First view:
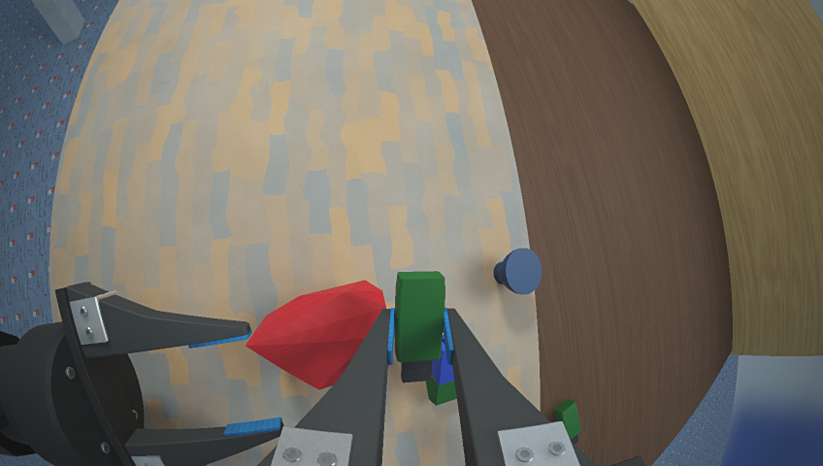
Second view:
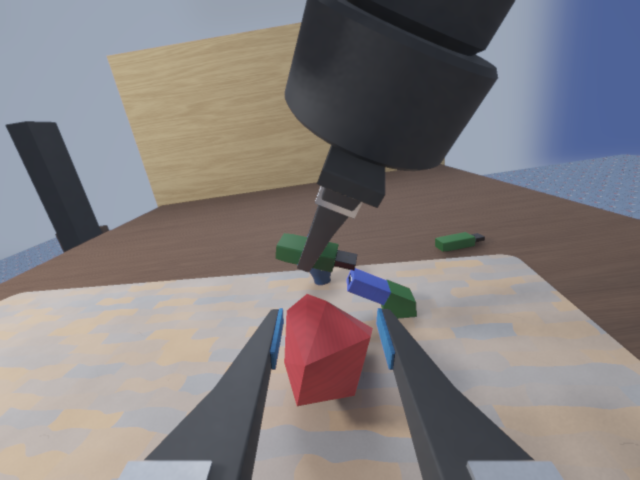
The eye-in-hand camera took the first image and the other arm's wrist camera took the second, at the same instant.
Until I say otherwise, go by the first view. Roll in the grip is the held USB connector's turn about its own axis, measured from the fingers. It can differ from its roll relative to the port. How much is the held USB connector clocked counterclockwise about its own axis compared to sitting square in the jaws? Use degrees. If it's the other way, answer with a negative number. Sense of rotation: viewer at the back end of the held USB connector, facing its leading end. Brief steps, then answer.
Across its leading end, its midline runs from (401, 380) to (429, 377)
Square in the fingers, that would run from (401, 378) to (430, 379)
So it's rolled about 10° counterclockwise
Answer: 10
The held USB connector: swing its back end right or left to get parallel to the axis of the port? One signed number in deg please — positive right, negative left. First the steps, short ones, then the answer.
Leading end at (415, 379)
30 mm back along its center line: (418, 314)
If it were straight, that would be at (417, 324)
The difference has a component of 0.4 px left
At about 2.69 px/mm, that's 0.4 / 2.69 = 0.1 mm
Its back end leans asin(0.1 / 30) = 0° that way
Answer: 0
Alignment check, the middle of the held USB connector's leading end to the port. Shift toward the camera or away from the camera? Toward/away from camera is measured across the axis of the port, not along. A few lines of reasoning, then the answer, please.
The first view: leading end at (415, 379), port at (453, 339)
The second view: leading end at (356, 262), port at (349, 278)
Let g be the gap along the axis, d the offset away from the first view's camera, and s the offset to the right in the first view
s ≈ -15.9 mm
In the first view it looks -18.7 mm out along the axis: 0.75 g + 0.66 d + 0.04 s = -18.7
In the second view it looks -0.1 mm out along the axis: 0.98 g + 0.17 d + 0.13 s = -0.1
Solving: g = 8.4 mm, d = -36.9 mm
Answer: away
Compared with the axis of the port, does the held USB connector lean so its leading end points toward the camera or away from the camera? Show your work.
If it were straight, the held USB connector would be seen about 41° from end-on
It's seen about 55° from end-on
Its back end leans 55 - 41 = 14° away from the camera, so its leading end points toward the camera
Answer: toward
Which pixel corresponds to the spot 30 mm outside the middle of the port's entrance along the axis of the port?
(458, 291)
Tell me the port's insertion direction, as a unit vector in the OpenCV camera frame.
[0.00, 0.92, 0.39]
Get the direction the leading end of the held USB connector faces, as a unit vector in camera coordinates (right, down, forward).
[-0.03, 0.99, 0.17]
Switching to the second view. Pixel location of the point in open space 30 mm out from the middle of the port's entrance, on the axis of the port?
(310, 263)
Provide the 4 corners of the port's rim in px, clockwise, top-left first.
(350, 272), (351, 280), (348, 285), (348, 277)
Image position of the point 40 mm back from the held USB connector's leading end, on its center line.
(289, 247)
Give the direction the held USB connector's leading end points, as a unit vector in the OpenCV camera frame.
[0.97, 0.21, -0.09]
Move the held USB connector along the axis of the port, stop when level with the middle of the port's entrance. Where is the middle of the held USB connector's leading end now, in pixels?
(370, 267)
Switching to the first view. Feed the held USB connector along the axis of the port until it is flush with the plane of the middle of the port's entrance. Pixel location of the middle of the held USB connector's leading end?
(415, 391)
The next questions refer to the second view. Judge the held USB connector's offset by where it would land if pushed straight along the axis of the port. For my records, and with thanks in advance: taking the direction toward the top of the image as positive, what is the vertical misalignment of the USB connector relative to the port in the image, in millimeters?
+11.2 mm
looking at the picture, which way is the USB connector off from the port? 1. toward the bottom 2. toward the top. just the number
2
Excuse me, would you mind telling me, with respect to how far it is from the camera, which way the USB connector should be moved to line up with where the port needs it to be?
Farther from the camera
